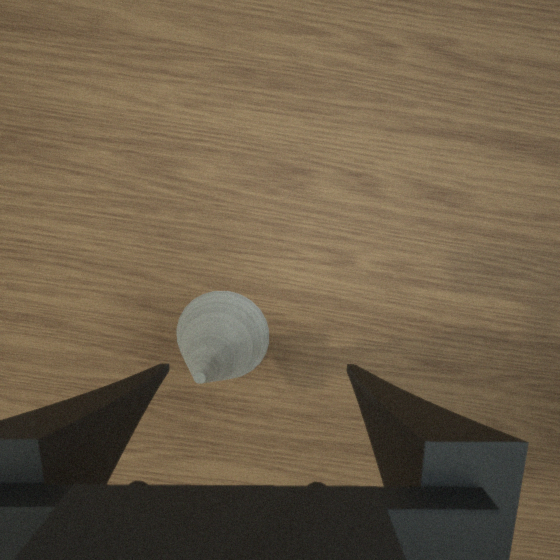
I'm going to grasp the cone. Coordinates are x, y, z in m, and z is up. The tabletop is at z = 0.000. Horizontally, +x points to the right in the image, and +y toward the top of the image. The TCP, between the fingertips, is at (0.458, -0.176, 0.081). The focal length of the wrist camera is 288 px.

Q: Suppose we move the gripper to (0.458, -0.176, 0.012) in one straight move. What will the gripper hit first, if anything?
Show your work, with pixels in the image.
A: Path of the gripper's tip: (258, 367) to (265, 320)
Height above the table: 0.081 m to 0.012 m
After 0.046 m, a finger hits the cone at (198, 333).
Answer: The cone
